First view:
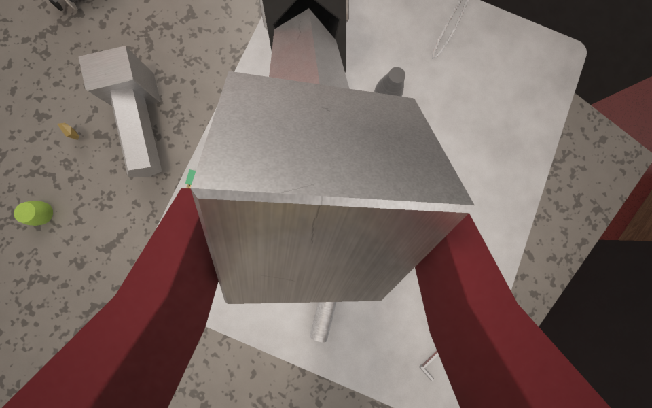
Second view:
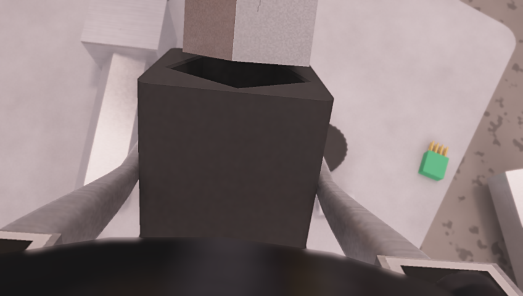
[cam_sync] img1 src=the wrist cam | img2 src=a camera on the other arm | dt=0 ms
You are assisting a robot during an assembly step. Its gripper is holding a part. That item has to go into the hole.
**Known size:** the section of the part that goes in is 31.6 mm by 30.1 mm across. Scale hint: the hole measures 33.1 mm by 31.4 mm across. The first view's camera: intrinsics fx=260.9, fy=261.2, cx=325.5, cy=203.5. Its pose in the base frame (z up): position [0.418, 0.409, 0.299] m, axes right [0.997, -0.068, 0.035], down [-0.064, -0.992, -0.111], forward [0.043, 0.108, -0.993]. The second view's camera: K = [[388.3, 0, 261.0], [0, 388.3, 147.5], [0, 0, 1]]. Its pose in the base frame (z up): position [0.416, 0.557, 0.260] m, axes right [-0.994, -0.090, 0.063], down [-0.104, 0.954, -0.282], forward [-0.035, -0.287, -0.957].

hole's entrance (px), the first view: [307, 35]
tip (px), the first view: [304, 46]
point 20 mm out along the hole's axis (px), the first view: [308, 44]
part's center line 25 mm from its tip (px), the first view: [306, 67]
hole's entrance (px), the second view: [239, 69]
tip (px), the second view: [248, 58]
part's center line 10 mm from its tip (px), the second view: [252, 17]
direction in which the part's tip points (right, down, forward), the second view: [-0.10, 0.96, 0.27]
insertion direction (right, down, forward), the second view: [-0.11, 0.91, 0.39]
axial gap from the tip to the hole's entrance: 2.1 mm
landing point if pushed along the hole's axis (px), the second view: [248, 66]
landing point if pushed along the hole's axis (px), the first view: [304, 45]
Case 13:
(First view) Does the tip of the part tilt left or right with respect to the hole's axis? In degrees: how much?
1° left
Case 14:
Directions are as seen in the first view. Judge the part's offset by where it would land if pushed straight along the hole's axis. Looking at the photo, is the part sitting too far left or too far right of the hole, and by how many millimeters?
Too far left, 1.9 mm
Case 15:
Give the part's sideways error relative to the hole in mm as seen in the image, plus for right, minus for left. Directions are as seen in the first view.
-1.9 mm
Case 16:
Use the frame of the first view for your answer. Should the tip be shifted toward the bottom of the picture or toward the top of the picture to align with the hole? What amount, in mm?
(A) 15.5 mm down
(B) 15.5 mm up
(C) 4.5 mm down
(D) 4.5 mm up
D
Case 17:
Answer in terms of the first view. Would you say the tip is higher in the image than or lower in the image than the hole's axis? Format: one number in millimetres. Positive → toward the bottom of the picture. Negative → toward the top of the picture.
+4.5
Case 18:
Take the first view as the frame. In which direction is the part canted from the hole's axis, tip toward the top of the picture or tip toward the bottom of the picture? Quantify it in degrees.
7° up
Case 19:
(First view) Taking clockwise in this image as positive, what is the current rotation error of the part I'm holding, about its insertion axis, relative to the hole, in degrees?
+14°
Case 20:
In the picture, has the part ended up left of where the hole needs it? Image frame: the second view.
No
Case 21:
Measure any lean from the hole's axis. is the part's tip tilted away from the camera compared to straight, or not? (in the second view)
no
